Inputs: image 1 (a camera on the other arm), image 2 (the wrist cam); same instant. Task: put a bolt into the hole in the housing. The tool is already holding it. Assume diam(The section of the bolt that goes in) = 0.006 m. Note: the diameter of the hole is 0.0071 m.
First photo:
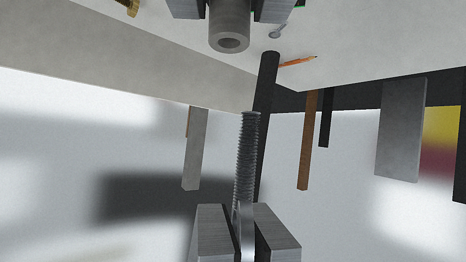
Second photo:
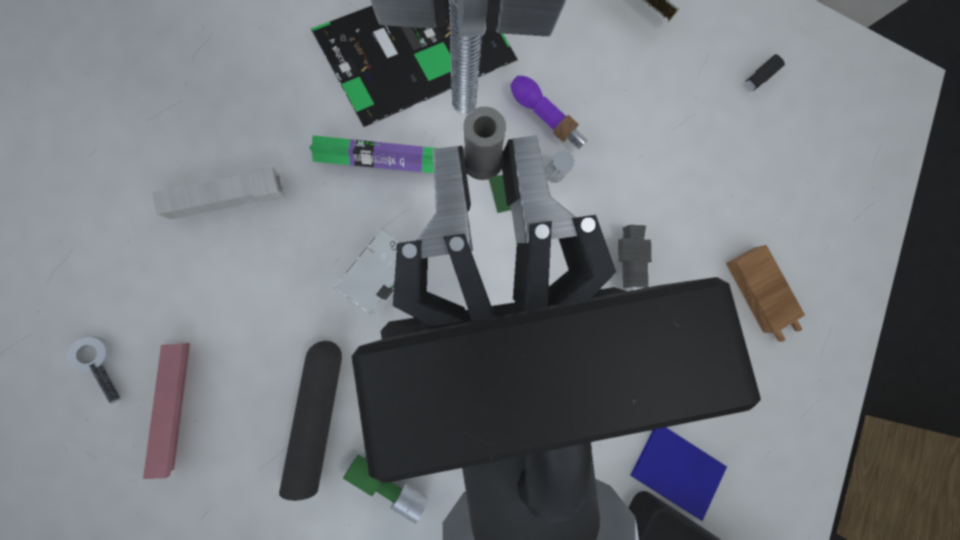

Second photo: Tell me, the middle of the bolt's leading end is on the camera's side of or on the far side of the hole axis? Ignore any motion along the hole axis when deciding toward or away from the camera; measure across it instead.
Camera's side
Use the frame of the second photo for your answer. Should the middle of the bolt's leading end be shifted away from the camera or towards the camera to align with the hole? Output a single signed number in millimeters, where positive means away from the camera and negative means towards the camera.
+6.6
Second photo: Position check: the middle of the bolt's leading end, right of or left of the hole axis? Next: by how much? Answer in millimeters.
Left, 5.7 mm
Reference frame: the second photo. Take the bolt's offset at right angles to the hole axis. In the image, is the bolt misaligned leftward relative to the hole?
Yes
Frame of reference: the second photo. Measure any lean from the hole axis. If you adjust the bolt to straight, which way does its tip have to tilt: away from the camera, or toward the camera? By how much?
Away from the camera, 3.2 degrees
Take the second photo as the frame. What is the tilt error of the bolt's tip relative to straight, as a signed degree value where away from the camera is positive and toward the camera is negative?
-3.2°
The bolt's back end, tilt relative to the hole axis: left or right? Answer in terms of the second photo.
Right
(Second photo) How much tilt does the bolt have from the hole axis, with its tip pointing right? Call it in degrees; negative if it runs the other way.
-2.4
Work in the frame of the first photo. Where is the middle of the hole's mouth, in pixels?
[228, 45]
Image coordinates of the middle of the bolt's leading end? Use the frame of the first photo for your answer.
[250, 111]
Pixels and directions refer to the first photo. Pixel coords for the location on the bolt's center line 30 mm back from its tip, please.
[241, 214]
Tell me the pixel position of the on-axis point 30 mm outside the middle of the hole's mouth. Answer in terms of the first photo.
[226, 140]
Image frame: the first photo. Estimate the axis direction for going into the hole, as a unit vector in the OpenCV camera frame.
[0.03, -1.00, 0.00]
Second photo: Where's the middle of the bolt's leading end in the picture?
[464, 103]
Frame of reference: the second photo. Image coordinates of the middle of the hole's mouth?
[484, 125]
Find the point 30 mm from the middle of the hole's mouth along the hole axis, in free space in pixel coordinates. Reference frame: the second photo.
[489, 52]
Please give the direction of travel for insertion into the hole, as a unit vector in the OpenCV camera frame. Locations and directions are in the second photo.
[-0.02, 0.12, 0.99]
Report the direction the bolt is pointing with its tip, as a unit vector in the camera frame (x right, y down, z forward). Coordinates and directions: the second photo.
[-0.06, 0.18, 0.98]
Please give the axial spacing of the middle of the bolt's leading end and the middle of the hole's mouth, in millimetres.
21.4 mm
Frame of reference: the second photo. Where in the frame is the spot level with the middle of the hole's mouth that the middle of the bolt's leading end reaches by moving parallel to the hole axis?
[465, 145]
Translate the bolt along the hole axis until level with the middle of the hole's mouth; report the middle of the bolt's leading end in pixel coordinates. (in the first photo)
[252, 36]
